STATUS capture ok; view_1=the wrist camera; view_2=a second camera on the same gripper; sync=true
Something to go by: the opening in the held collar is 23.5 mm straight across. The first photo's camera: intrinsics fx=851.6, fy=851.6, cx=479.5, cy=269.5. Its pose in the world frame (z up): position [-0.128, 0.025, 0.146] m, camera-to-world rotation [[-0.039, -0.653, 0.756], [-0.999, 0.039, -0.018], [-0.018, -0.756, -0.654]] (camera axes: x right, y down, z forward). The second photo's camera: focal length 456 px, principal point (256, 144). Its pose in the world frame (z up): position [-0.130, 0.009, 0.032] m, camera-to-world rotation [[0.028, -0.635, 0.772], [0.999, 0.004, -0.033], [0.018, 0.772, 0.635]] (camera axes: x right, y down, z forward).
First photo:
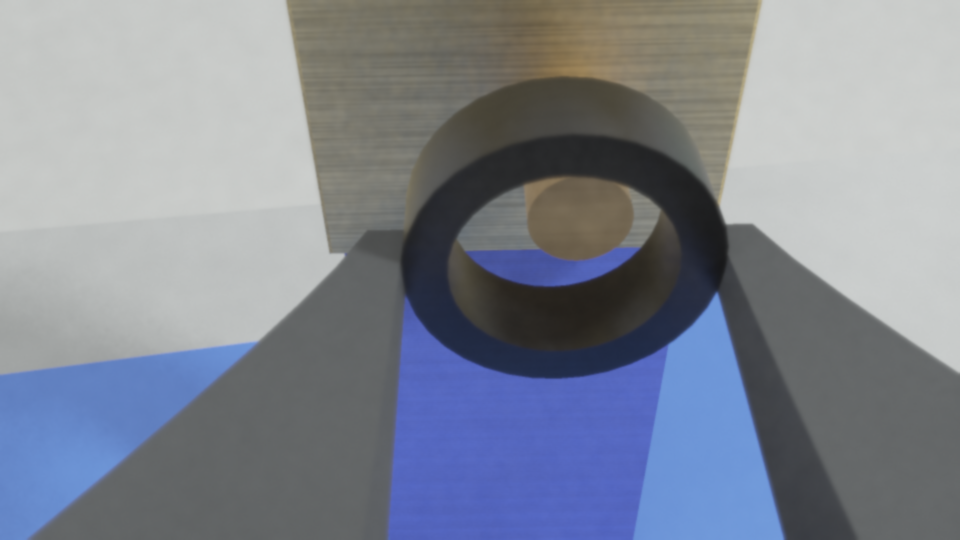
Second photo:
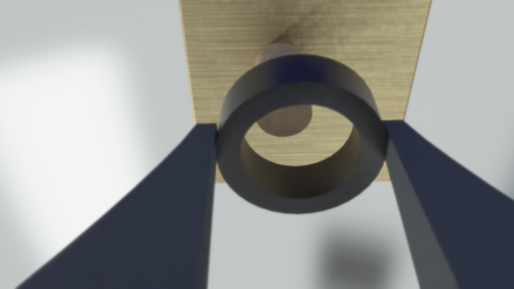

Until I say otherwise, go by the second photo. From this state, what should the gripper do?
It's lined up and straight, so slide it straight on.
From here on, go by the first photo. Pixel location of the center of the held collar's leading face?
(555, 208)
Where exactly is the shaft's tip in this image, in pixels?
(580, 220)
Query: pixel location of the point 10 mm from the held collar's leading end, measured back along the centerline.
(563, 268)
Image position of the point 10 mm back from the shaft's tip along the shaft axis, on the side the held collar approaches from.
(590, 279)
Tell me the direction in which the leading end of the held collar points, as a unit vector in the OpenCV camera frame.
[-0.02, -0.67, 0.75]
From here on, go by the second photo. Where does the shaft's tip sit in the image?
(283, 114)
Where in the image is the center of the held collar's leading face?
(297, 123)
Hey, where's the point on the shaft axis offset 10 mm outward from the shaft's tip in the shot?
(286, 145)
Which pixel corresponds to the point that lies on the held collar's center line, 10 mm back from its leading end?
(300, 154)
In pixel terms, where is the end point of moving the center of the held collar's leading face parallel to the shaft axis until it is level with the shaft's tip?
(297, 122)
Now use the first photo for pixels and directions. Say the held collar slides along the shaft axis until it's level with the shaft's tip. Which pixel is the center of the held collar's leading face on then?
(555, 205)
